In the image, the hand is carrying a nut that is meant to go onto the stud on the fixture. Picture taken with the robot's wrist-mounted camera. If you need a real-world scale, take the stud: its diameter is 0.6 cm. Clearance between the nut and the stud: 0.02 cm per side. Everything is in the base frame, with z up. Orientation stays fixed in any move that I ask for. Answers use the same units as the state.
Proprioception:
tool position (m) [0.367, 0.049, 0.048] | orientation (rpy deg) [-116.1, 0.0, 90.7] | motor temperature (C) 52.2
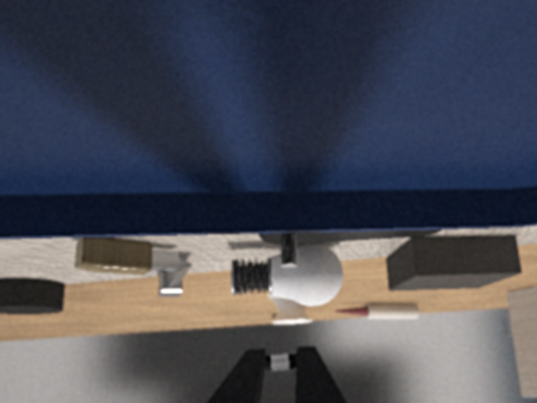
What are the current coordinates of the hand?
[0.367, 0.049, 0.048]
